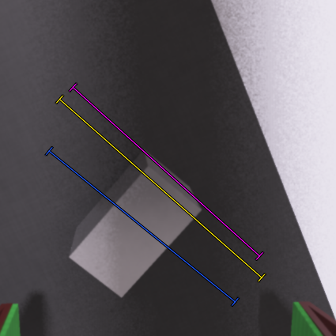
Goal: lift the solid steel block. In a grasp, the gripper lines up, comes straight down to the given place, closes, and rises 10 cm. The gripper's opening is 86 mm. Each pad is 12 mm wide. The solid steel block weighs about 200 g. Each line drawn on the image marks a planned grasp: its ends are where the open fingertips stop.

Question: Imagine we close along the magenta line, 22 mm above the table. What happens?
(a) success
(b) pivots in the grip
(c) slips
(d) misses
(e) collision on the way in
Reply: a
